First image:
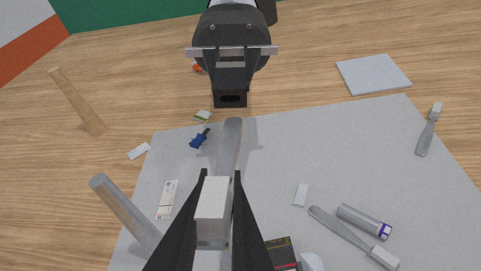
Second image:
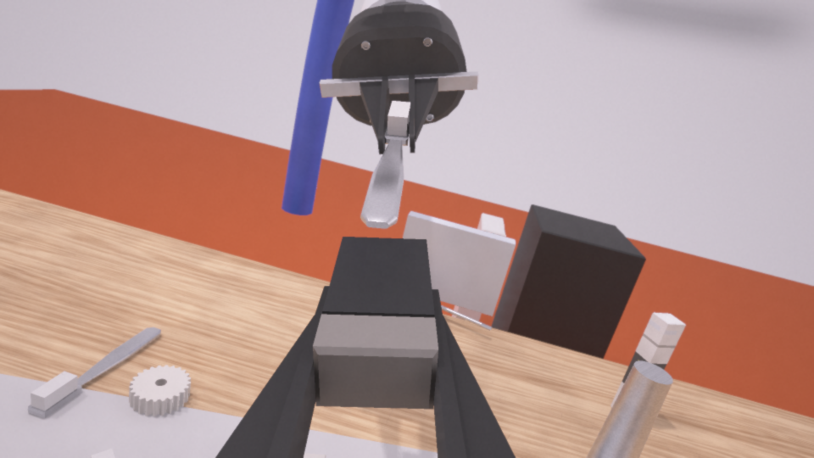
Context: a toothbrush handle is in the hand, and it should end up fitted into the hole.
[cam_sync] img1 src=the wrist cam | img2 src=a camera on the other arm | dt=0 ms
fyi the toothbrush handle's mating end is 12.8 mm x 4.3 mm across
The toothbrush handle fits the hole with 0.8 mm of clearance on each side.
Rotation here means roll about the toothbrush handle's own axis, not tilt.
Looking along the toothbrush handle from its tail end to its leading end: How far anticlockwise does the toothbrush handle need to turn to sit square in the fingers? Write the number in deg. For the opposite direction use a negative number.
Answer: -7
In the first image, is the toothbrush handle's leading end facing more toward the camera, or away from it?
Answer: away
